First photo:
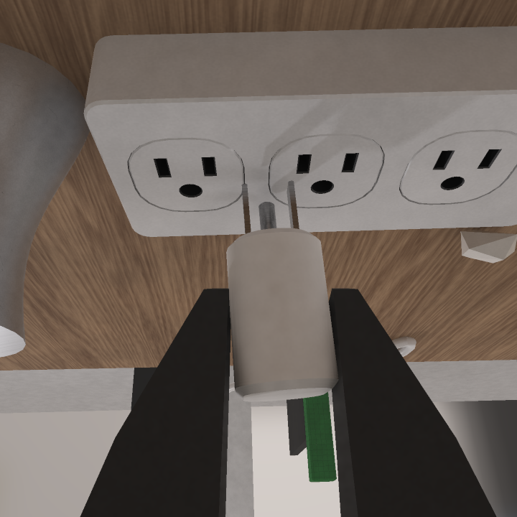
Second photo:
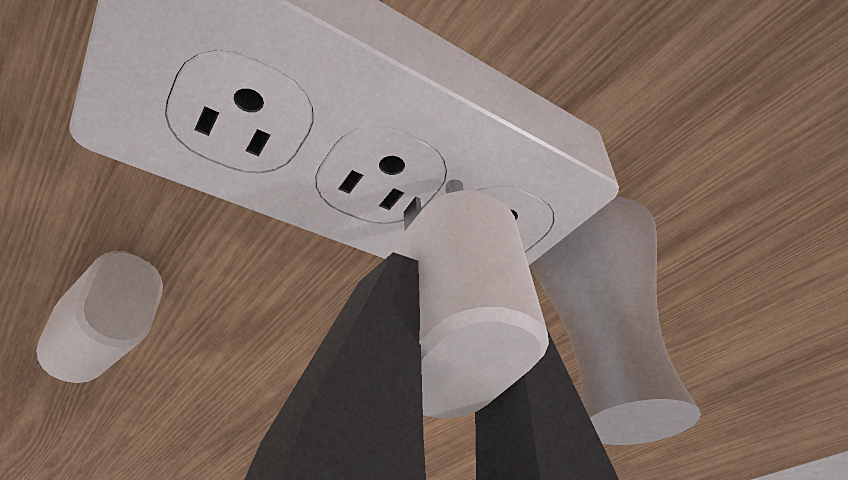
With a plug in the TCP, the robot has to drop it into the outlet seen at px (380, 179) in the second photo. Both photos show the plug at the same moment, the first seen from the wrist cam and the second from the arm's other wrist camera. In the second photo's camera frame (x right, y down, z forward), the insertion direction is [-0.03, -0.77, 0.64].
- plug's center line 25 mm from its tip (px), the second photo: (450, 265)
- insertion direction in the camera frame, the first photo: [-0.04, -0.89, 0.46]
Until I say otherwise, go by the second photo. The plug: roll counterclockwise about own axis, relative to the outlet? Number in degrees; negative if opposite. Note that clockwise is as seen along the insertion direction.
0
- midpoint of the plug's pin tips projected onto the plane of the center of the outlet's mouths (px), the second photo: (441, 191)
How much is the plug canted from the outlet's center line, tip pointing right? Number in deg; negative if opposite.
-2
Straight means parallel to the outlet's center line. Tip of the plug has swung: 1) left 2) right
1
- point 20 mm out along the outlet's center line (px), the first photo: (331, 236)
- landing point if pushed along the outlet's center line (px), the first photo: (266, 186)
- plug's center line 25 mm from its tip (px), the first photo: (274, 278)
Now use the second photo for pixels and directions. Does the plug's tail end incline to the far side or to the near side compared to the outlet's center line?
near side
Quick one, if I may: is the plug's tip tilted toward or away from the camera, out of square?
Away
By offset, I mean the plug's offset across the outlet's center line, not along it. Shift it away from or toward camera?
Toward
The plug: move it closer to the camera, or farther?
Closer
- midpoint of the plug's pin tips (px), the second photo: (441, 200)
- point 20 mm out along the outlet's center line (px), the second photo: (379, 236)
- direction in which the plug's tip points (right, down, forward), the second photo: [-0.07, -0.67, 0.74]
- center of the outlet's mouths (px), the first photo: (324, 175)
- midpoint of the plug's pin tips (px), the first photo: (266, 195)
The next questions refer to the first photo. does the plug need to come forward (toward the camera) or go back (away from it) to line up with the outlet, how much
forward, 3 mm
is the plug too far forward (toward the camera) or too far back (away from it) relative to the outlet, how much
too far back, 3 mm
